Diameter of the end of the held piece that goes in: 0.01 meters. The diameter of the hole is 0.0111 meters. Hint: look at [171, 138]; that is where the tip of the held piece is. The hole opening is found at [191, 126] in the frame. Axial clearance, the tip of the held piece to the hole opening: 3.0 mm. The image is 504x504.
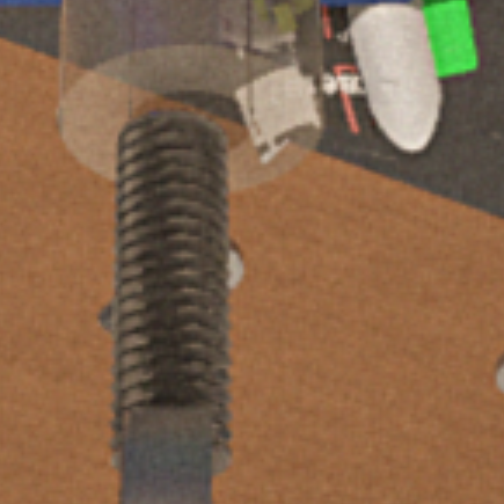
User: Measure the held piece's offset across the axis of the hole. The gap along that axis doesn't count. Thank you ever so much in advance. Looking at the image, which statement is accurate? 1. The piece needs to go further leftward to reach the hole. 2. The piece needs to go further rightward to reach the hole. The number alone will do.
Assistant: 2
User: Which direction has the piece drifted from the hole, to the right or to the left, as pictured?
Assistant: It has drifted to the left.
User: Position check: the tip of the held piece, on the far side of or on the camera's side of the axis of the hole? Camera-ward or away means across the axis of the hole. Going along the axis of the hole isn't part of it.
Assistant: camera's side
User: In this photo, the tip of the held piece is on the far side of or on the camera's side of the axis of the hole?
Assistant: camera's side
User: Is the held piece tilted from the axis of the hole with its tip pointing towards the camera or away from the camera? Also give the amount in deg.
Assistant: 0°
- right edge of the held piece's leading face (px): [227, 138]
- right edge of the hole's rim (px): [253, 126]
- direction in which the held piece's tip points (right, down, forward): [0.00, -0.93, 0.36]
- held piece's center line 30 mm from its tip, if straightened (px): [170, 463]
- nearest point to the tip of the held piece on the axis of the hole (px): [191, 155]
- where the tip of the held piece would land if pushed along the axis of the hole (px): [172, 109]
